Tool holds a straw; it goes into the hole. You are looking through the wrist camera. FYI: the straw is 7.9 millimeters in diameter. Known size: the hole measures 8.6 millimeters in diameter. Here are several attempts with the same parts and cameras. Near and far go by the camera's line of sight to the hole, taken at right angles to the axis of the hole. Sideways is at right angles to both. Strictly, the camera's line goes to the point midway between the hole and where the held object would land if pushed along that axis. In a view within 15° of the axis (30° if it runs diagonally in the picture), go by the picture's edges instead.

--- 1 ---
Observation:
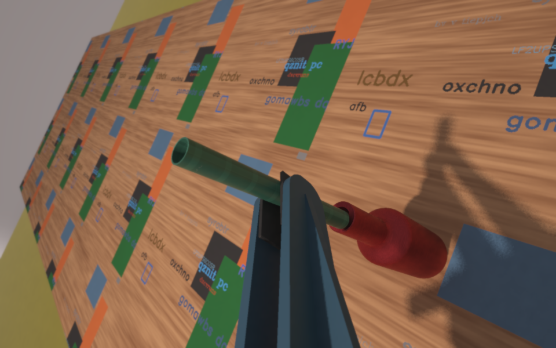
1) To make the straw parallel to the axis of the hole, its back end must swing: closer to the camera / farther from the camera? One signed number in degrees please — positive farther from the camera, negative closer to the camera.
0
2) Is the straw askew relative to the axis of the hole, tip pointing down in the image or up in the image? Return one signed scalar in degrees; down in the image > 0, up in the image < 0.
-1
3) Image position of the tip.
(341, 219)

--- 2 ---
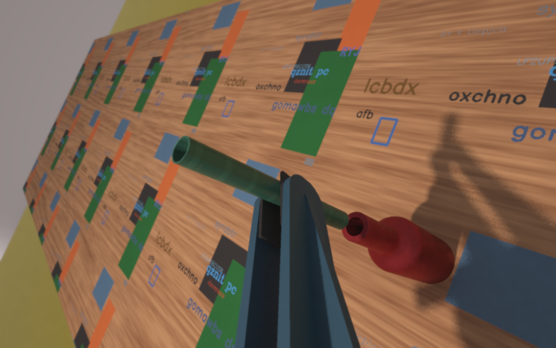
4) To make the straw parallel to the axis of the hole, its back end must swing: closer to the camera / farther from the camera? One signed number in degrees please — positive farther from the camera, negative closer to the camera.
0
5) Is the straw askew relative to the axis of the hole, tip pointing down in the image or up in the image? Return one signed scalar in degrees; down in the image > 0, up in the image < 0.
0
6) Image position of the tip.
(340, 220)

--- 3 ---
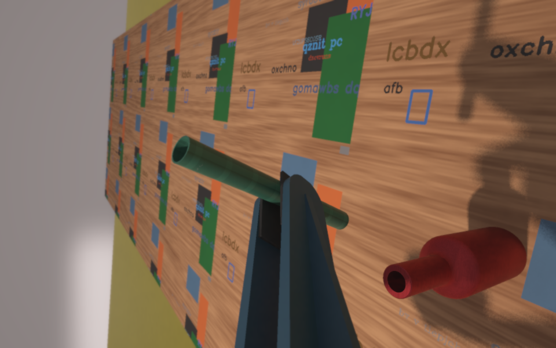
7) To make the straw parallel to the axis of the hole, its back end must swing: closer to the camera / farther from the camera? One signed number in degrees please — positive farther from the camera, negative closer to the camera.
16
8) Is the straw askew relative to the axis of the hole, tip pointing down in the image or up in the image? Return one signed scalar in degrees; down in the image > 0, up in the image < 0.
14
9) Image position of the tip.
(340, 220)

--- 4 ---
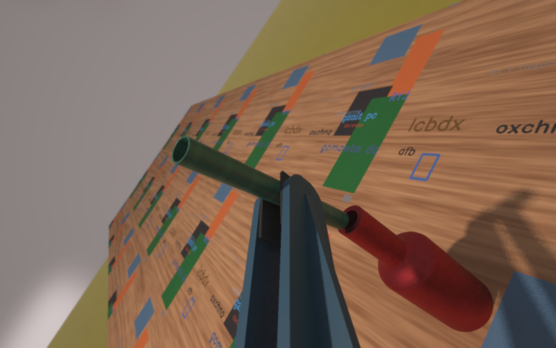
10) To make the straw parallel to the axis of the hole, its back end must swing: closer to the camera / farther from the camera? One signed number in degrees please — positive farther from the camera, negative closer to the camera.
18
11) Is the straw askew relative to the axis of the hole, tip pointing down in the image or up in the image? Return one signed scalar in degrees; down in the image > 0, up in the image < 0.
-7
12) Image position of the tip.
(340, 220)

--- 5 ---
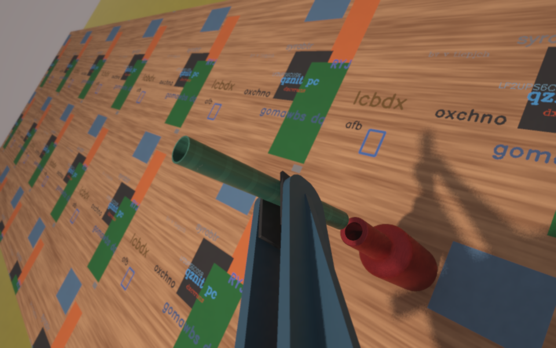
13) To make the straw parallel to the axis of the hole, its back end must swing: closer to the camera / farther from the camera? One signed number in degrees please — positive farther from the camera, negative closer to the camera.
-3
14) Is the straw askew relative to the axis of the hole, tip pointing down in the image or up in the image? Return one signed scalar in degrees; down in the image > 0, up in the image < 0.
-5
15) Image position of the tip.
(340, 220)

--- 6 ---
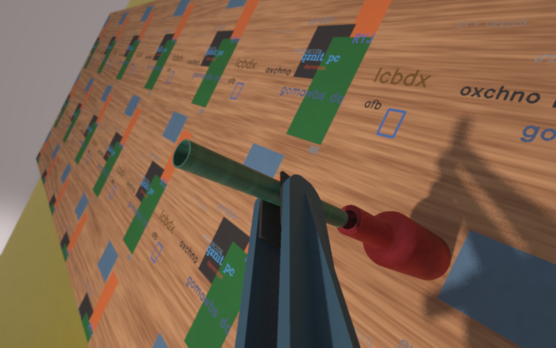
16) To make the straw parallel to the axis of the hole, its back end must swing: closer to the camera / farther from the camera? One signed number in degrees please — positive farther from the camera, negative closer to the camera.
2
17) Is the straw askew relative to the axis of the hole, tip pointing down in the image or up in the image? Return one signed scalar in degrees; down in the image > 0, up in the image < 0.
-1
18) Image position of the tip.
(339, 218)

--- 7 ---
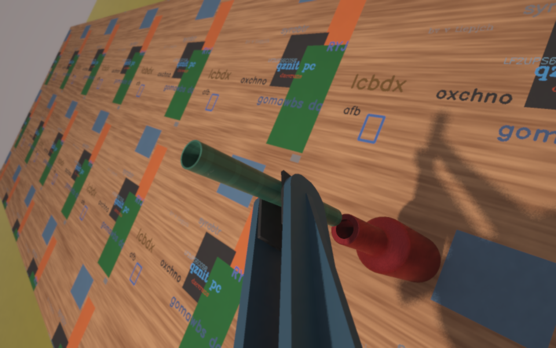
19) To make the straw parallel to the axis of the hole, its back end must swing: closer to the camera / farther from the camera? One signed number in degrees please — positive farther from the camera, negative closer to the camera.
3
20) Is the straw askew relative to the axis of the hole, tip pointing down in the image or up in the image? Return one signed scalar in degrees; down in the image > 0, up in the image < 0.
0
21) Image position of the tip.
(333, 217)

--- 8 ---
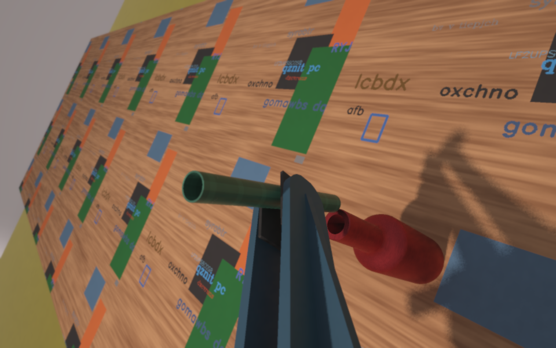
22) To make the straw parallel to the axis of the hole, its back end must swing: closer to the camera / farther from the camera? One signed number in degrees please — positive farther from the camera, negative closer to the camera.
12
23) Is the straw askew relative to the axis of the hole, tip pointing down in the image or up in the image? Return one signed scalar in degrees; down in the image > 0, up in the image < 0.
-9
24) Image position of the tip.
(332, 203)
